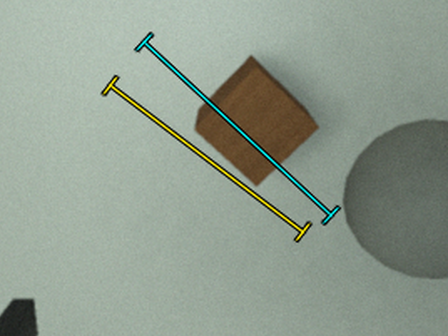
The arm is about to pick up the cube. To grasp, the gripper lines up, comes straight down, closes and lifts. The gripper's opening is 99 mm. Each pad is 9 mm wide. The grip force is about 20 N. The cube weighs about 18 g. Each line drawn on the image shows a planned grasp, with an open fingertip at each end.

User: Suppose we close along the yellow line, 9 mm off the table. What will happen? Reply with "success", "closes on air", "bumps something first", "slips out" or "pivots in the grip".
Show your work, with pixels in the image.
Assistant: Open fingertips: (110, 85) and (303, 231)
Way in: clear.
Between the pads: nothing. They close 5 mm to the side of it.
Answer: closes on air
